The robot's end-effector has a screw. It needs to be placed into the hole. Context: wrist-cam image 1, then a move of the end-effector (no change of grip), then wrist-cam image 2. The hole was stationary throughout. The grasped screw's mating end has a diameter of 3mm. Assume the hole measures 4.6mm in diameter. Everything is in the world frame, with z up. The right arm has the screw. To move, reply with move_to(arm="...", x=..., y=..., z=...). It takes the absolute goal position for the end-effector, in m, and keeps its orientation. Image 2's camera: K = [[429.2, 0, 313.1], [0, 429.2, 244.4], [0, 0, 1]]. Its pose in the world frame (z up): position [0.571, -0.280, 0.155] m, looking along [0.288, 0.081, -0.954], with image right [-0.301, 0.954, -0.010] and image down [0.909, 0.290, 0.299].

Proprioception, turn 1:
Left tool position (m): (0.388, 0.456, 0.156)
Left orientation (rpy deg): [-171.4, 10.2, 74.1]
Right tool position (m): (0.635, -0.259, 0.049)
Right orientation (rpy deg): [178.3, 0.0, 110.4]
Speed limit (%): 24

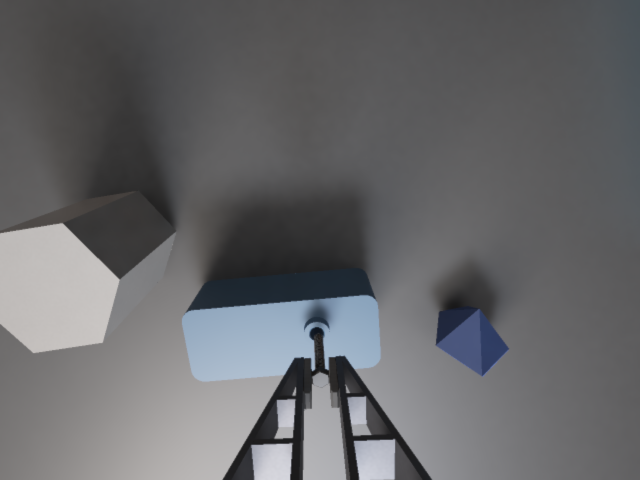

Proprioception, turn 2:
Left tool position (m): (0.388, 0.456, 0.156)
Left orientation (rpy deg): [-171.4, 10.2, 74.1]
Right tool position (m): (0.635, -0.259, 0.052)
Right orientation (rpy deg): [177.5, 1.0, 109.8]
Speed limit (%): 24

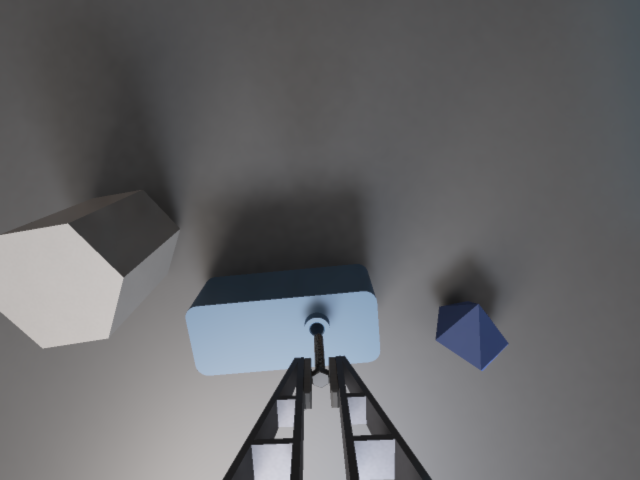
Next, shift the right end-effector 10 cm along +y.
move_to(arm="right", x=0.635, y=-0.159, z=0.052)
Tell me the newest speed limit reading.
24%
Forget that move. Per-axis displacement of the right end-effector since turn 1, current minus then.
(0.000, 0.000, 0.003)
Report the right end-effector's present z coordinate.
0.052
